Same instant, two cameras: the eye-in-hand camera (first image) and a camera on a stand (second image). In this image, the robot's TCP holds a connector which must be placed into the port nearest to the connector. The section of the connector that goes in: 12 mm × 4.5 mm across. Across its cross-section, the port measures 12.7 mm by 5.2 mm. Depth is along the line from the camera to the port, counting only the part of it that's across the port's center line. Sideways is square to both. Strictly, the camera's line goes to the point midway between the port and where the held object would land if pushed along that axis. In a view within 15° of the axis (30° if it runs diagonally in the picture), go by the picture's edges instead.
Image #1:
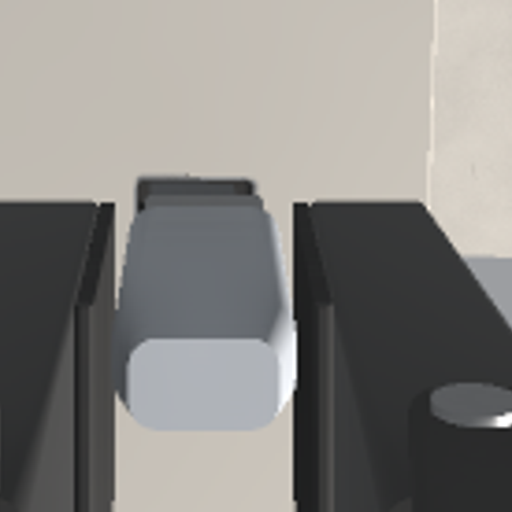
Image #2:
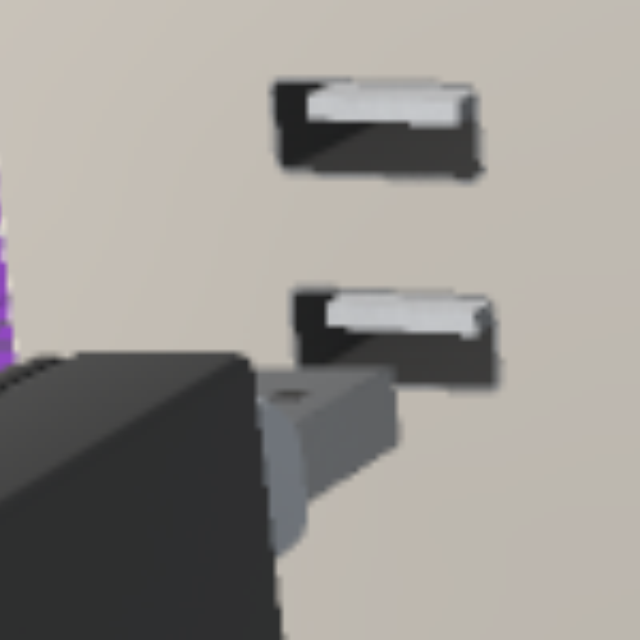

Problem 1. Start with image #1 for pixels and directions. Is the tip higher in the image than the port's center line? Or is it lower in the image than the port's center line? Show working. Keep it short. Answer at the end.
Tip at [204, 217], port at [195, 203]
Gap along the axis ≈ 9.5 mm
Pushed straight in, it lands at [200, 197]
Its miss has a component of 6.1 px up in the image
Scale that way ≈ 9.23 px/mm
Offset = 6.1 / 9.23 = 0.7 mm
Final answer: Higher
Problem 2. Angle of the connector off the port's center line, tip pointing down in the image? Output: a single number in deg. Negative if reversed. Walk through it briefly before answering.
Tip at [204, 217]
30 mm back along its center line: [204, 311]
If it were straight, that would be at [218, 298]
The difference has a component of 13.7 px down in the image
At about 11.92 px/mm, that's 13.7 / 11.92 = 1.1 mm
Its back end leans asin(1.1 / 30) = 2° that way, so its tip points up in the image
Final answer: -2
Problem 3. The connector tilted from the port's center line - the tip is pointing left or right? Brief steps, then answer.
Tip at [204, 217]
30 mm back along its center line: [204, 311]
If it were straight, that would be at [218, 298]
The difference has a component of 14.2 px left
At about 11.86 px/mm, that's 14.2 / 11.86 = 1.2 mm
Its back end leans asin(1.2 / 30) = 2° that way, so its tip points right
Final answer: Right
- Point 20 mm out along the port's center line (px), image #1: [202, 248]
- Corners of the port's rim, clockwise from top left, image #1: [138, 177], [255, 181], [253, 229], [136, 225]
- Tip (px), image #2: [300, 404]
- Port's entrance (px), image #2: [394, 339]
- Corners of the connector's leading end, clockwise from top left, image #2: [198, 365], [394, 365], [403, 445], [207, 443]
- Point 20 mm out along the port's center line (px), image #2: [202, 459]
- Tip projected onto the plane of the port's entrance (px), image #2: [387, 349]
